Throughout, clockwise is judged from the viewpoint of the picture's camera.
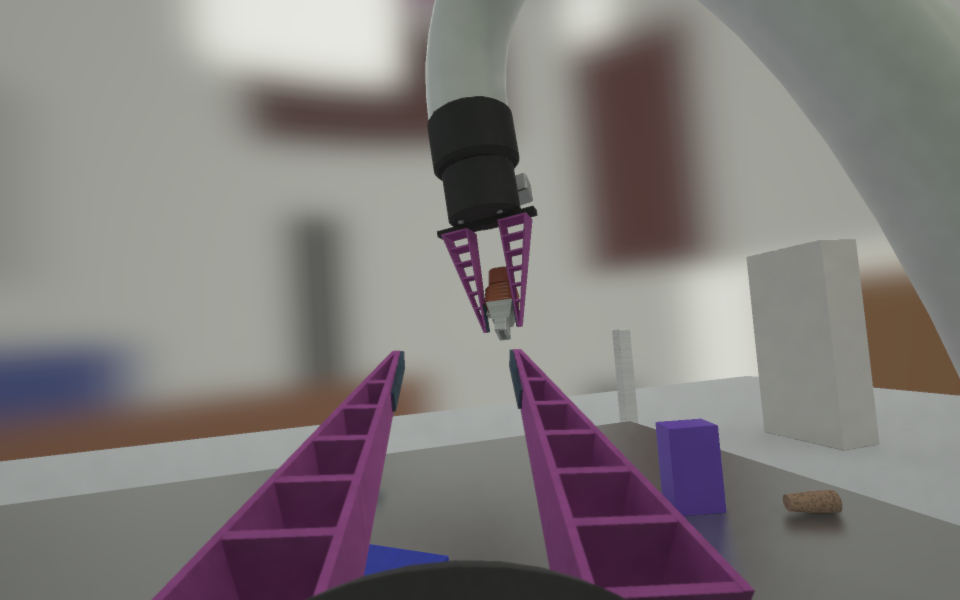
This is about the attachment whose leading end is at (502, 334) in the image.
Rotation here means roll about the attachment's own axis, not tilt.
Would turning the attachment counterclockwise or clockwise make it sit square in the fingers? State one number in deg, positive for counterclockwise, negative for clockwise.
+6

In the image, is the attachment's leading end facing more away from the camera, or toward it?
Toward

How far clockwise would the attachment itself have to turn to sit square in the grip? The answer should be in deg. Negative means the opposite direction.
-6
